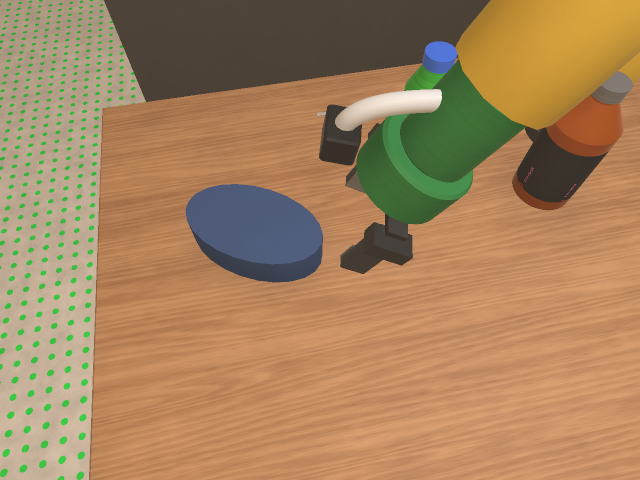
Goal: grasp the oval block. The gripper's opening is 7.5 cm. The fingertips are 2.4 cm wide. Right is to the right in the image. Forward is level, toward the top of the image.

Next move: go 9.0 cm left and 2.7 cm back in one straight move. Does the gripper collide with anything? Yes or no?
No
